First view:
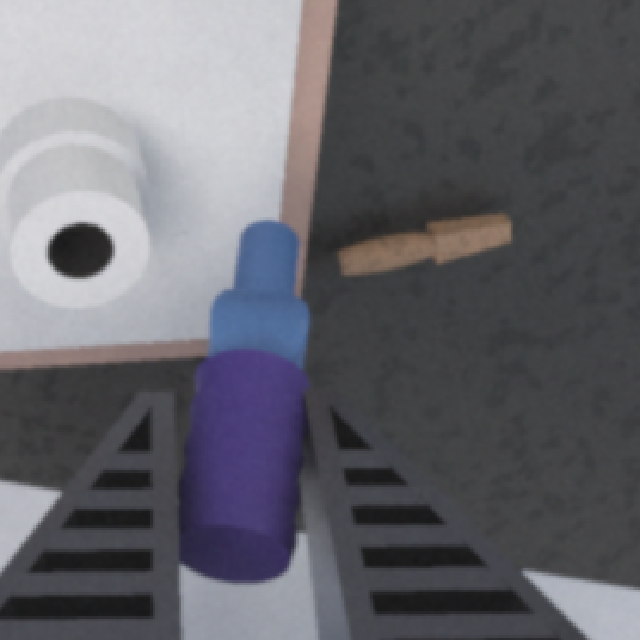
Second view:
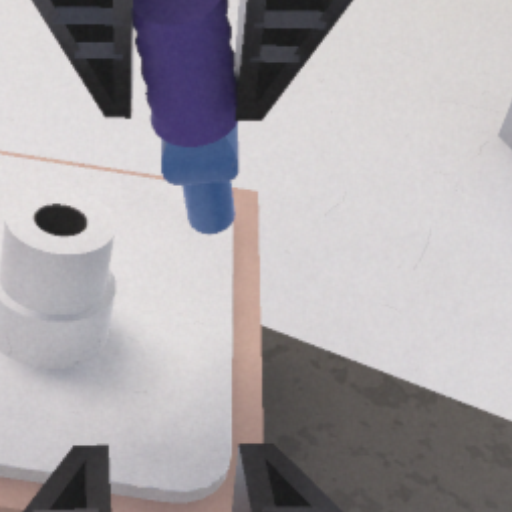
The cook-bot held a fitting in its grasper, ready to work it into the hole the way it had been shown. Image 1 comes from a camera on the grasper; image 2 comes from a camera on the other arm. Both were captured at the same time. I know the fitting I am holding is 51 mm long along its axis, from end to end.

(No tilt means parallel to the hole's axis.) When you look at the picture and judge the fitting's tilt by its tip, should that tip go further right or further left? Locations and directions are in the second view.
The tip should go further left.
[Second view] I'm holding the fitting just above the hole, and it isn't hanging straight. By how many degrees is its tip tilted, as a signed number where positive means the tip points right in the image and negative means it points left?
15°
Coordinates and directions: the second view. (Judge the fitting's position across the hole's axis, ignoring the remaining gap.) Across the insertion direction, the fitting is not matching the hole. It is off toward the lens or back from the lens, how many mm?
Back from the lens, 3.9 mm.
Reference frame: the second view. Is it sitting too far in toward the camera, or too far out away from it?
Too far out away from it
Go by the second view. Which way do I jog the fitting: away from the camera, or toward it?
toward
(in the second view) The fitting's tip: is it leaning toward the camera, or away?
away
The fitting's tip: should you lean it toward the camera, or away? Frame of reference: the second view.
toward
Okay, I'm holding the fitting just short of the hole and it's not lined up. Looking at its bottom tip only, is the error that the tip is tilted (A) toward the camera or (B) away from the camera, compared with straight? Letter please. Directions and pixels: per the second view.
B
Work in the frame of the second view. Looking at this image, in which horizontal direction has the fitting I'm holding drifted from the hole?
To the right.
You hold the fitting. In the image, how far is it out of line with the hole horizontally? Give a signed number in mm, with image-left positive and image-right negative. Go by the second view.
-27.0 mm
